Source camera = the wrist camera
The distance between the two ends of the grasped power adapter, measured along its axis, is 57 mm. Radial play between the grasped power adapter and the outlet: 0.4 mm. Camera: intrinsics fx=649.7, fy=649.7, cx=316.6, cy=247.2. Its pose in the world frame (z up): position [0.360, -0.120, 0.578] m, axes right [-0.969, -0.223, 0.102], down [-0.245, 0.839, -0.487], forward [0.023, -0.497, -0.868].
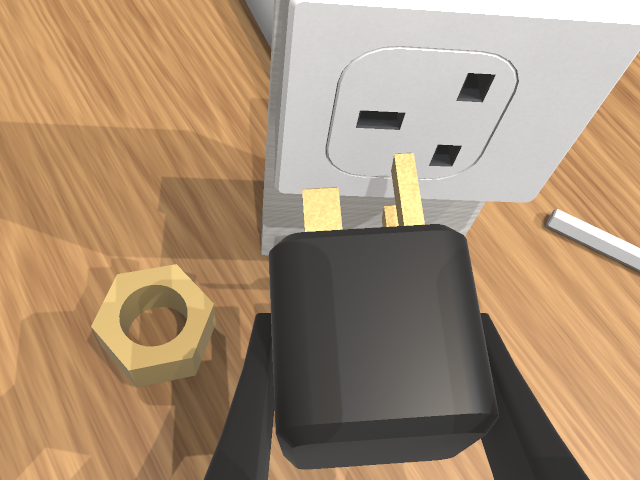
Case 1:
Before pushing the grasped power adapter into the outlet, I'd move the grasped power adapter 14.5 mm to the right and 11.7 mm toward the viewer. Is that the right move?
No. Swing the grasped power adapter's tail end 4° toward the viewer, pivoting on its tip. Turn it 6° clockwise, as seen from its tail end. Then make that move, and push it straight in.
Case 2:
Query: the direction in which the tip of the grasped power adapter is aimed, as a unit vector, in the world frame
[0.30, -0.95, 0.07]
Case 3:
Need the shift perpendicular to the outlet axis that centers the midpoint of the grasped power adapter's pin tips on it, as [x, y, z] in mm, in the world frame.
[-10.9, -2.8, 14.8]
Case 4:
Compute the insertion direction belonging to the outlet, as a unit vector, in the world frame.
[0.25, -0.97, 0.00]
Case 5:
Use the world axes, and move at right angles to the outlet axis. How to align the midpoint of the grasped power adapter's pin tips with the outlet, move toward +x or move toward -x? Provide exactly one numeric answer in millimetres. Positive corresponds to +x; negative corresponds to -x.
-10.9
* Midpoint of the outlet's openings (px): [415, 122]
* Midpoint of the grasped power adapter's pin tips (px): [353, 189]
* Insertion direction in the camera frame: [-0.02, -0.87, 0.49]
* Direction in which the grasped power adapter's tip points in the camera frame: [-0.07, -0.90, 0.42]
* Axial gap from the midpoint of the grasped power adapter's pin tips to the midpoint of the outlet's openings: 7.5 mm
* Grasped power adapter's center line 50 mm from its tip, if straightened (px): [367, 412]
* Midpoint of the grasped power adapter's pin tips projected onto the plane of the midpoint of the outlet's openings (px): [352, 162]
